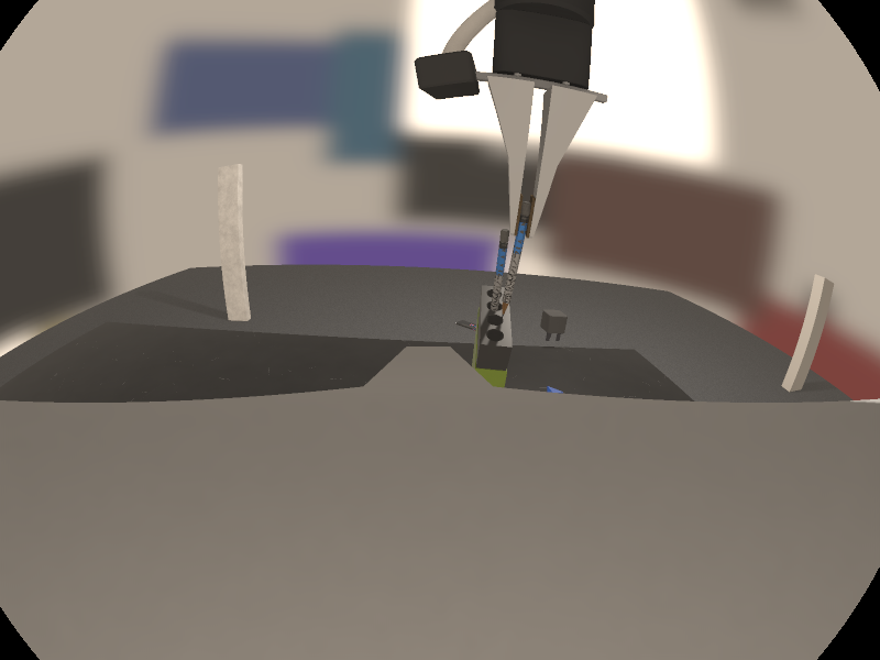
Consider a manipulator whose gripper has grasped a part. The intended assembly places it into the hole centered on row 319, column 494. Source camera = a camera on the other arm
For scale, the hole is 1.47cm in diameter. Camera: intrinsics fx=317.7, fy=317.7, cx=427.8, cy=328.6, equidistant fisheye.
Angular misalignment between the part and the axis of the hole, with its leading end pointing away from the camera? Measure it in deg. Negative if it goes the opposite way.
-7
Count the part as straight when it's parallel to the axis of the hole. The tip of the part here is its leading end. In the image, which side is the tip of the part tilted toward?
Left
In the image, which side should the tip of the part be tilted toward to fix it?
Right
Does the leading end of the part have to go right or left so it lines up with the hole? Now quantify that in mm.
6 mm left
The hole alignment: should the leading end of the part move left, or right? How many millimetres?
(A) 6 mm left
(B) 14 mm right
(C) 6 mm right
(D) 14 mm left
A
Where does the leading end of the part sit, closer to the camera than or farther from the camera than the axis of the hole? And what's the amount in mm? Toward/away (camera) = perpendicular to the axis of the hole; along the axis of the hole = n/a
4 mm farther
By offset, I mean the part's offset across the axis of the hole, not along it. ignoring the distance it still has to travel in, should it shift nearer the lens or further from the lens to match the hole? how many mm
nearer the lens, 4 mm
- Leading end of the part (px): (502, 317)
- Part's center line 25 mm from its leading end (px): (507, 293)
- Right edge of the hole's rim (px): (502, 321)
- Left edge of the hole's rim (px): (486, 318)
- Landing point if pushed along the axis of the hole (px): (502, 318)
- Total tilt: 8 degrees
